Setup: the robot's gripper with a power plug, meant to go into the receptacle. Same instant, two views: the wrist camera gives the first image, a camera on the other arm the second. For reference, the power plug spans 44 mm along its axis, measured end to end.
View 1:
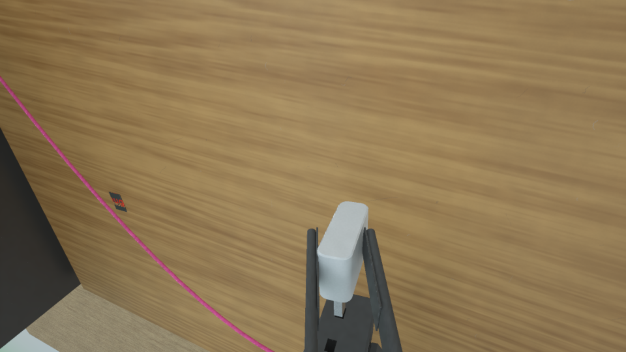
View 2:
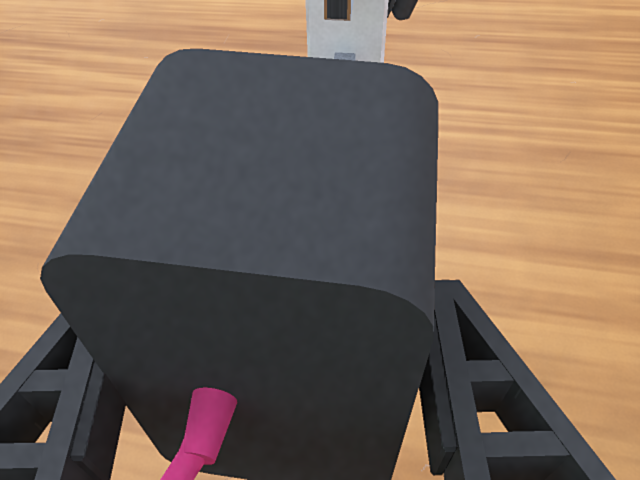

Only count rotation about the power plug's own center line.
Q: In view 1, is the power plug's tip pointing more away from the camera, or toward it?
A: Away
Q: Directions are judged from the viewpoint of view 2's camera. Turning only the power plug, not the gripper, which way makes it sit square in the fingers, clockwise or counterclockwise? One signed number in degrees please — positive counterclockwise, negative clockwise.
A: -19.0
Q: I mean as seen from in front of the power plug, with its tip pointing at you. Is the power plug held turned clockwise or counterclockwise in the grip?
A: Counterclockwise
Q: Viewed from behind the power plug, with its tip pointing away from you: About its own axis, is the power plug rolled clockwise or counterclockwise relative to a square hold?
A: Clockwise
